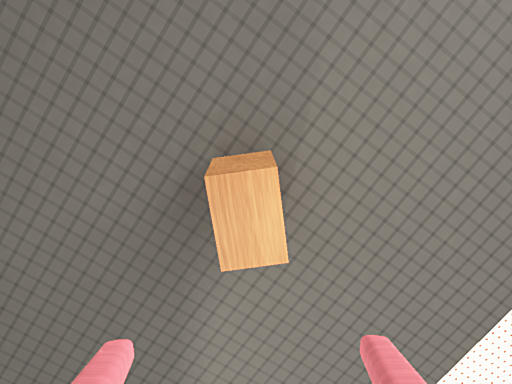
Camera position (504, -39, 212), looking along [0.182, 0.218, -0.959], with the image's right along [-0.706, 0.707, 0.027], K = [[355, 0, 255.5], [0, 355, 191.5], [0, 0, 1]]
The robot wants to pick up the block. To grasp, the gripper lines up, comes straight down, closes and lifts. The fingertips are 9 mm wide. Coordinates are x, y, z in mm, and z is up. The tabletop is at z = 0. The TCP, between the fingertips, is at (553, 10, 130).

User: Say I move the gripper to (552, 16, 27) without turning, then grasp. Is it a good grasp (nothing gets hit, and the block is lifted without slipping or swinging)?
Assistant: Yes

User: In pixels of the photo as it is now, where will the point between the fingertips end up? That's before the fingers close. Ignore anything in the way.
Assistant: (255, 224)

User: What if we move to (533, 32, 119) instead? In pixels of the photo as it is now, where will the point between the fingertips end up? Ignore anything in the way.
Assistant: (342, 323)

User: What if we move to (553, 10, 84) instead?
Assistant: (246, 266)

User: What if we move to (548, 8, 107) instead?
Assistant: (251, 286)

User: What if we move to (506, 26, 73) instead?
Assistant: (353, 206)
